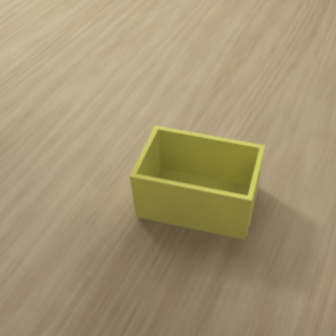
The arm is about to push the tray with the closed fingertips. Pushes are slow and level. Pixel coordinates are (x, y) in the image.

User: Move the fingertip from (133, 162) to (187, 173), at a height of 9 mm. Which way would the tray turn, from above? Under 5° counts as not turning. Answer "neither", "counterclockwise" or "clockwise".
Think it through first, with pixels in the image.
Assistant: In the image, it goes mostly right.
The center of mass is at (199, 185). Projected to the push's height, it's at (199, 194).
The push's line passes above the center of mass.
Pushing right, above the center of mass, turns it clockwise.
Answer: clockwise
